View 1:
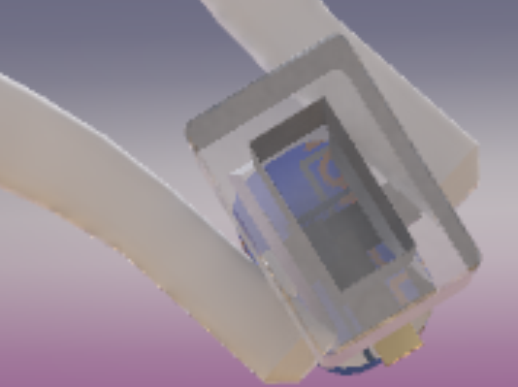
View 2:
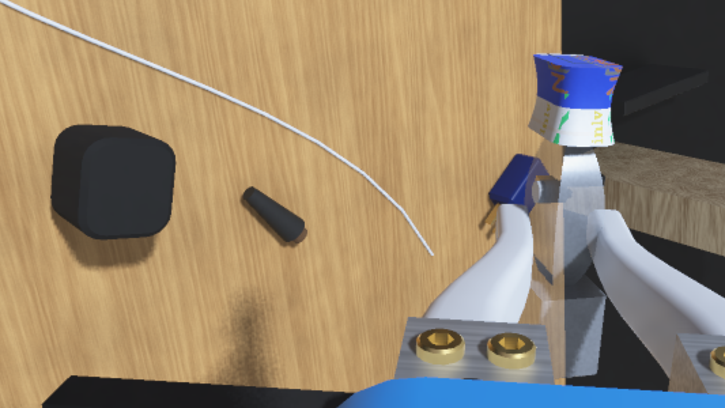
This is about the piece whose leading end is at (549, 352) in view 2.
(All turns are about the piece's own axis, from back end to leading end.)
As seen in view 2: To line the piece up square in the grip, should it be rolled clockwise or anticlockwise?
clockwise

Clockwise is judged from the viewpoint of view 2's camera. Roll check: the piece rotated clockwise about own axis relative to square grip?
no

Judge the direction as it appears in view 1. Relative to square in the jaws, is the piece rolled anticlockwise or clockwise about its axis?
clockwise

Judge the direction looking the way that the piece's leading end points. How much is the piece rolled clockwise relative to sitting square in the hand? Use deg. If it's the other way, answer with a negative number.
-16
